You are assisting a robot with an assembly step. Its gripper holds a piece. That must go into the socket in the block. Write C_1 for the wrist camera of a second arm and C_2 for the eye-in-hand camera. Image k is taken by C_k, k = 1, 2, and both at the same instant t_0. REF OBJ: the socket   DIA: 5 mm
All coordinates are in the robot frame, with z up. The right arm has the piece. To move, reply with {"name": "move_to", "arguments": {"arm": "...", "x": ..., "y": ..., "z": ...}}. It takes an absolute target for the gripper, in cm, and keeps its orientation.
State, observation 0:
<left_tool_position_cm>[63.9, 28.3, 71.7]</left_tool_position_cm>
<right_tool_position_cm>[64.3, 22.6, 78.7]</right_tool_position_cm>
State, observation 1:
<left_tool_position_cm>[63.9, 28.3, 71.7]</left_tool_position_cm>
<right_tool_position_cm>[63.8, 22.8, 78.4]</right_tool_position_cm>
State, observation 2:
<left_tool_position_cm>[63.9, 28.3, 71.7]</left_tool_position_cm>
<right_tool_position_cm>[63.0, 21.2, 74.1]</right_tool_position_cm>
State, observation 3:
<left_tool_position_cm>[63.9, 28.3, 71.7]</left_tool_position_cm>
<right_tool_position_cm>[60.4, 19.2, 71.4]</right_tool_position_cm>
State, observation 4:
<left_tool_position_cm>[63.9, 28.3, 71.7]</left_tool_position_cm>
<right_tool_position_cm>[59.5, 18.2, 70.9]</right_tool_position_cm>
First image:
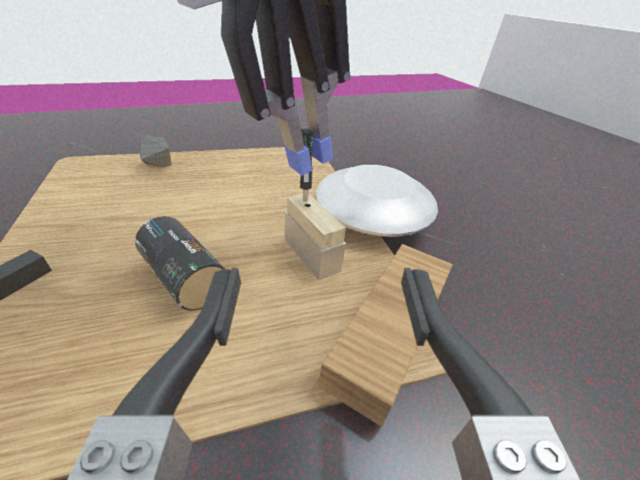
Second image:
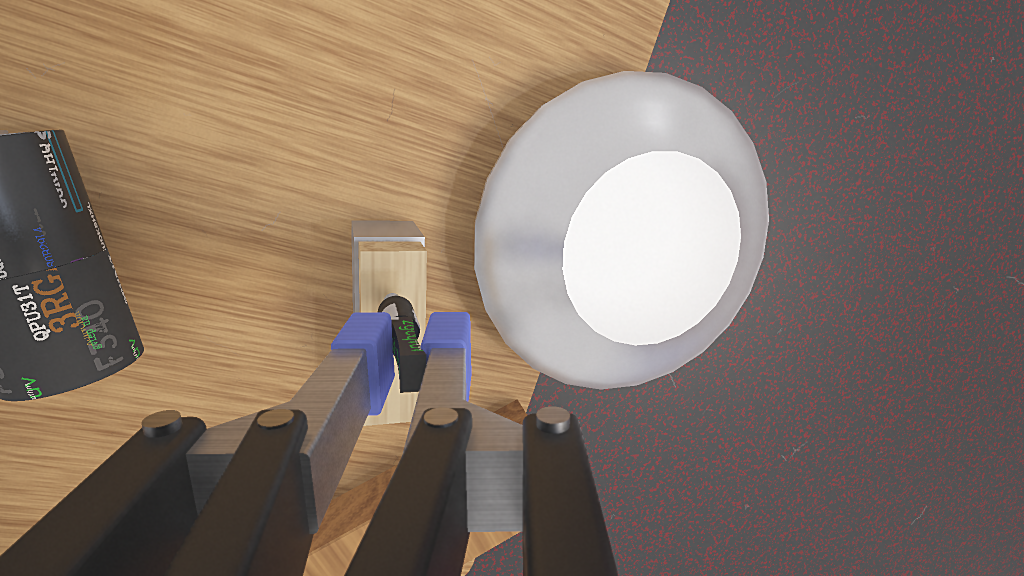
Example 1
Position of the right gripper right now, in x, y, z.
[59.5, 18.2, 70.9]
